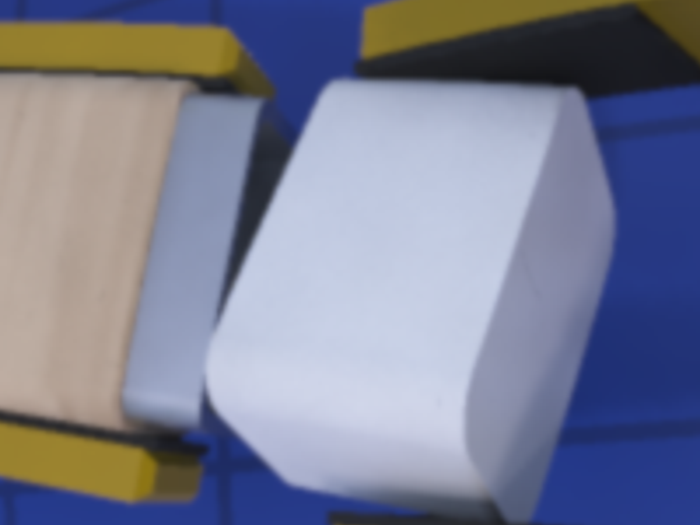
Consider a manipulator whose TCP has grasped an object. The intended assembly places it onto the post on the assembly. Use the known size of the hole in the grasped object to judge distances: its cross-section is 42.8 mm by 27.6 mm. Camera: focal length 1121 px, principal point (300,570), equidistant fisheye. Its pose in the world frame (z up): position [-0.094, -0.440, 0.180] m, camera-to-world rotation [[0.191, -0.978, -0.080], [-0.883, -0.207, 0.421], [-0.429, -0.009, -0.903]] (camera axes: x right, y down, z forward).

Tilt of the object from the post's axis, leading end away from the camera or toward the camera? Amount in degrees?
14 degrees away
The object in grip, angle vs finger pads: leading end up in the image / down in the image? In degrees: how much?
7 degrees up
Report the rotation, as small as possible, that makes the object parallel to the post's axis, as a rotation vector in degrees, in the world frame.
[14, 0, 1]
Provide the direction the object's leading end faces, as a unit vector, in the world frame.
[0.01, 1.00, -0.05]
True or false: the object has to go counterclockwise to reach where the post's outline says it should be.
True.
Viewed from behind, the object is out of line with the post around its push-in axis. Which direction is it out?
Clockwise
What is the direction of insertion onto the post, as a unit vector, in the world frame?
[0.00, 0.98, 0.20]
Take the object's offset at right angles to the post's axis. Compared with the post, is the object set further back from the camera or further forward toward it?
Further forward
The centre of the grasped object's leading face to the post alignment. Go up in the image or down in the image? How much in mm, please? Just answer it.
0.5 mm down
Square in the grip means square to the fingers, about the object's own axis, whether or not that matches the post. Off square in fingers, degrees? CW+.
+22°
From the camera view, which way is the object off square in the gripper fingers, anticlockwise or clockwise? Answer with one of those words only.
clockwise
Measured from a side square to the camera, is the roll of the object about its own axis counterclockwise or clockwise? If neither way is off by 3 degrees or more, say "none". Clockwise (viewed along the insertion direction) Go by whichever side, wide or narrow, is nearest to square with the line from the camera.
Clockwise
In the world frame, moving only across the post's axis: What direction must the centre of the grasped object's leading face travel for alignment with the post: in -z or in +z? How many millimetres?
2.3 mm -z
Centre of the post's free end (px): (260,277)
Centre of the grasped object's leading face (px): (318,281)
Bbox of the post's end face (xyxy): [194, 89, 315, 443]
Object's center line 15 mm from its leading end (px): (431,294)
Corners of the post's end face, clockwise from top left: (262,89), (315,153), (259,443), (194,431)
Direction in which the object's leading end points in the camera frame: [-0.86, -0.22, 0.47]
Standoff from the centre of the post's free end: 8.2 mm
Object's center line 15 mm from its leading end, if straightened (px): (440,300)
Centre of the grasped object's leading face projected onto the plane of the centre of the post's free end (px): (255,272)
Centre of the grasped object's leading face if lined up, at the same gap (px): (322,286)
